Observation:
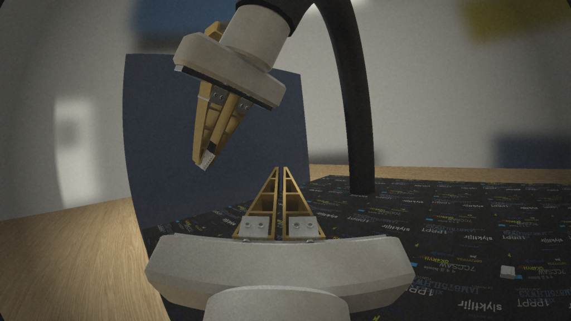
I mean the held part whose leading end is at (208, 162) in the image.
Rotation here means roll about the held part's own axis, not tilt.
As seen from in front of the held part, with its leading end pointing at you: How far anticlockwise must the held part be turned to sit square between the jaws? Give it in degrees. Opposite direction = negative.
24
